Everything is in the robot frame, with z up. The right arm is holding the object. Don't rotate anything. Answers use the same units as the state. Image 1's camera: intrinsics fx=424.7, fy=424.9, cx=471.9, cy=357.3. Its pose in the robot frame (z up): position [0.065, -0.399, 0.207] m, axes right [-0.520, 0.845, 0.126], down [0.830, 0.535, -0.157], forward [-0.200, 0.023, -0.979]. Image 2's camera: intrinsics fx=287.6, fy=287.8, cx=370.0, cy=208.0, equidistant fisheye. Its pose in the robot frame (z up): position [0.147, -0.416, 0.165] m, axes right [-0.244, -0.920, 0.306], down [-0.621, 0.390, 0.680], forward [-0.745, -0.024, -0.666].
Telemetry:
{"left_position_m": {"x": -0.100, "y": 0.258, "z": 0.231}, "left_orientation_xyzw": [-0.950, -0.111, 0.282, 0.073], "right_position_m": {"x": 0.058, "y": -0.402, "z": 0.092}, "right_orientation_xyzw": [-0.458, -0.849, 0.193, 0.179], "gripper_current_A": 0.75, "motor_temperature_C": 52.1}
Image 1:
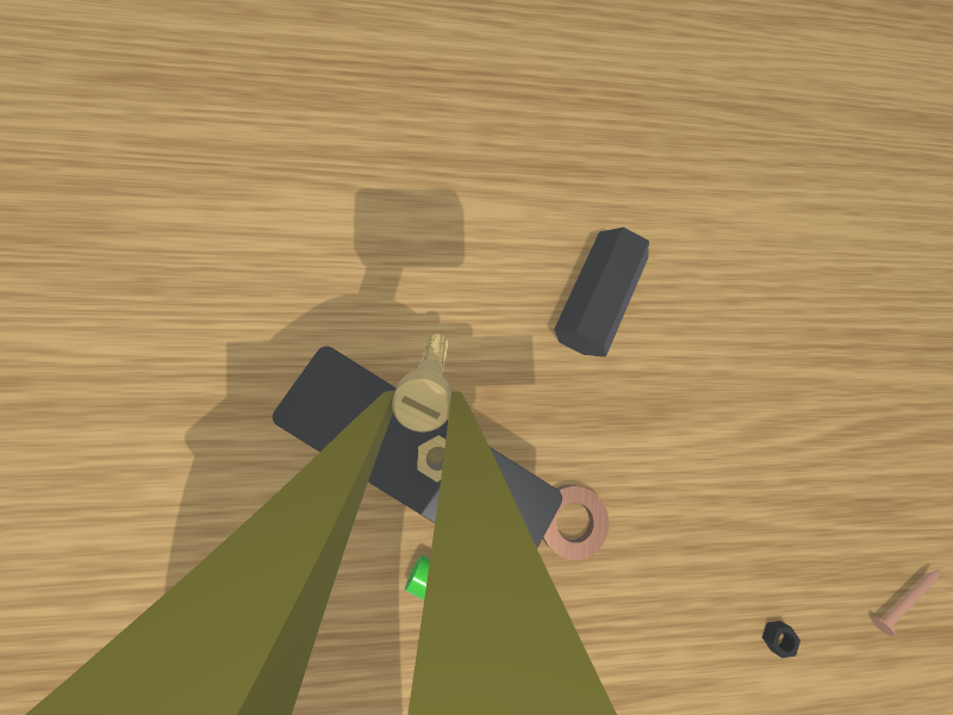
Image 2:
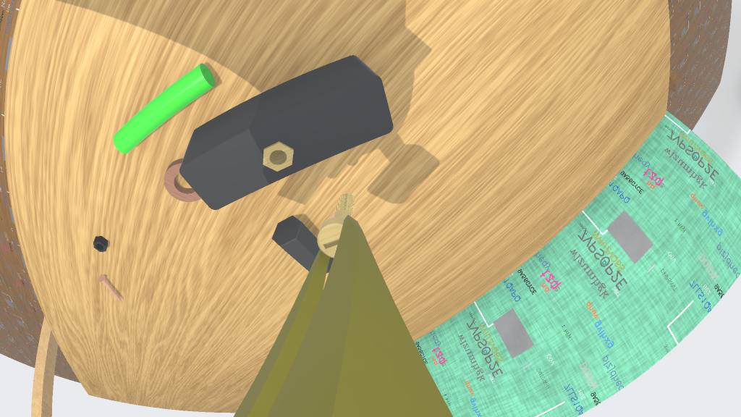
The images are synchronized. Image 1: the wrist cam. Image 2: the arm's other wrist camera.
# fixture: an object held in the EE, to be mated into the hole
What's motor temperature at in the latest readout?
52.1 C
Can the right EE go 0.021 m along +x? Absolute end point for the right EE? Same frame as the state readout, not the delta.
{"x": 0.079, "y": -0.402, "z": 0.092}
